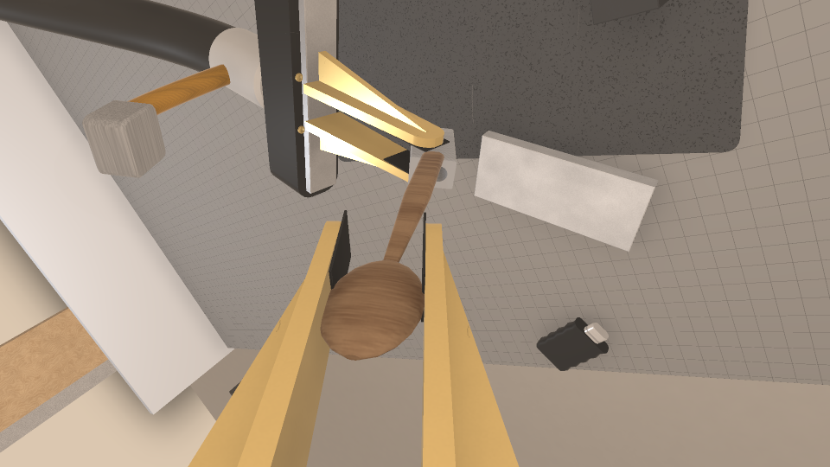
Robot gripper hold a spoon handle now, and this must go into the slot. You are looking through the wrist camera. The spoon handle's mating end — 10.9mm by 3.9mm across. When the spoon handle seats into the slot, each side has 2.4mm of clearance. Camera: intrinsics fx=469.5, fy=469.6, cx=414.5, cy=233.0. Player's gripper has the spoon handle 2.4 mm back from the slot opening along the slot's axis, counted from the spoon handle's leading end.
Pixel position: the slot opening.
(432, 173)

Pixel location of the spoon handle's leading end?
(434, 153)

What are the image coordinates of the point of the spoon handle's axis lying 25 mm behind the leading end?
(426, 173)

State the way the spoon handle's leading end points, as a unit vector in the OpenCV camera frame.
[0.17, -0.49, 0.85]

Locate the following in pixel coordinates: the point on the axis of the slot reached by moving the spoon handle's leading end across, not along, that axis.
(432, 175)

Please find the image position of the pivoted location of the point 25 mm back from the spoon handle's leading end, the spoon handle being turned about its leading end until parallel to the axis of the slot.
(434, 178)

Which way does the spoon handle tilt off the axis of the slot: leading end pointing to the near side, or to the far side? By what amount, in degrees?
far side, 6°

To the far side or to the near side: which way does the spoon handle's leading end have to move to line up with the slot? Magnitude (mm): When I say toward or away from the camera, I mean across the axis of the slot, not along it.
far side, 12 mm

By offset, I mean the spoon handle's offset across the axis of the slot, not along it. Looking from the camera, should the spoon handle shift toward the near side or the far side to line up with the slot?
Far side

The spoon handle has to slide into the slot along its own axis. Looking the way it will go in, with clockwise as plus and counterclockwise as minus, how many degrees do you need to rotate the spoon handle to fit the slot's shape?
+5°

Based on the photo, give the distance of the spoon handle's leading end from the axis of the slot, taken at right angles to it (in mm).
12 mm
